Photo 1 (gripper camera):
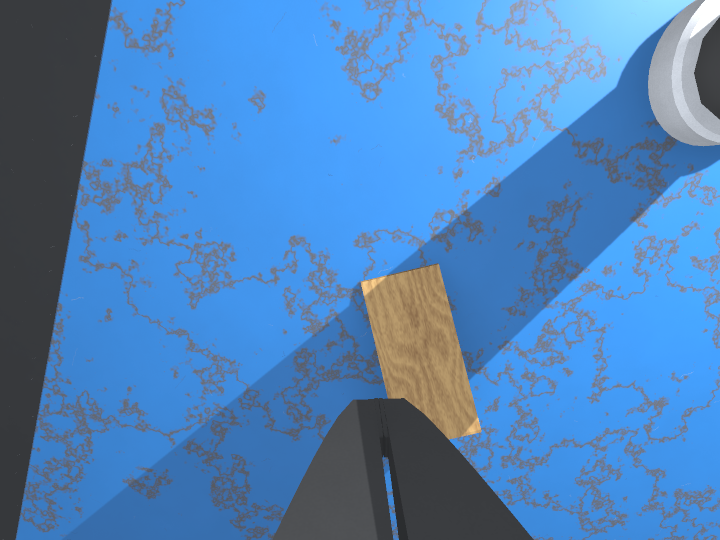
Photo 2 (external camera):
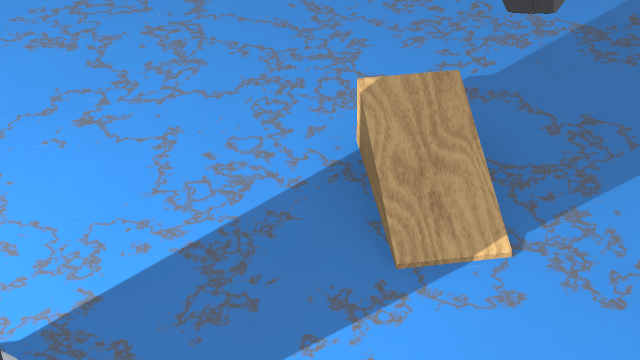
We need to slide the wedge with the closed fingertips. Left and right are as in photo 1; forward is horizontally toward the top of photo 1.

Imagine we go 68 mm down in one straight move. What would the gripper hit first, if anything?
Nothing
